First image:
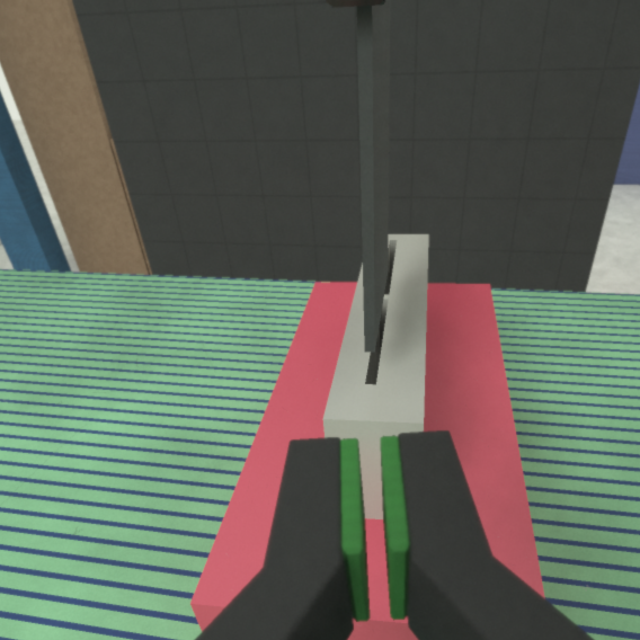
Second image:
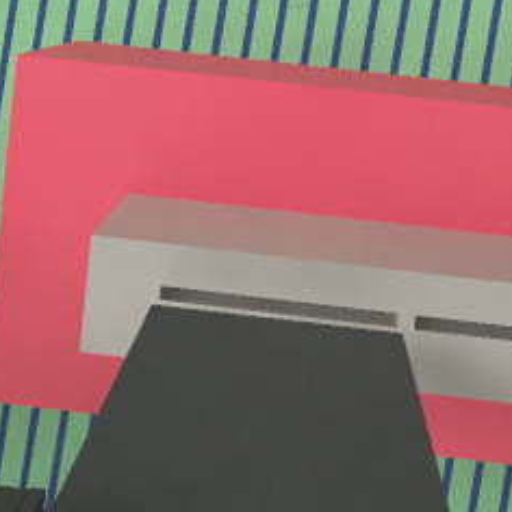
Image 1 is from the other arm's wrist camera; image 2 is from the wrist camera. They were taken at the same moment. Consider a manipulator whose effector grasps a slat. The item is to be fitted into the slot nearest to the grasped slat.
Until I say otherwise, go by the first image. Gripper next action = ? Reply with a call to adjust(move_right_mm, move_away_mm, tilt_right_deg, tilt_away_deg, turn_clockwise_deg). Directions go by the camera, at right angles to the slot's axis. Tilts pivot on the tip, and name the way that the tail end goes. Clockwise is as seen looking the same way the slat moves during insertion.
adjust(0.0, 0.1, 0, 0, 0)
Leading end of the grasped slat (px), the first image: (377, 307)
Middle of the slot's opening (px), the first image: (378, 336)
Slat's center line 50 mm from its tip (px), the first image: (376, 102)
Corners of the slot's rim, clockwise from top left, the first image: (379, 298), (388, 299), (376, 384), (364, 384)
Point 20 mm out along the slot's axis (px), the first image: (377, 271)
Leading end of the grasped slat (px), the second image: (275, 324)
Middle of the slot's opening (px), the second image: (278, 306)
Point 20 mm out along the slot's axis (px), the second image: (274, 347)
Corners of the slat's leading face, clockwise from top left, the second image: (151, 303), (402, 332), (400, 345), (150, 316)
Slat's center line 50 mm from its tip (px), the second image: (261, 472)
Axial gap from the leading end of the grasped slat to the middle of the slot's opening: 0.0095 m
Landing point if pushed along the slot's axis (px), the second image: (277, 306)
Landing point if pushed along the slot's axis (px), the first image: (377, 336)
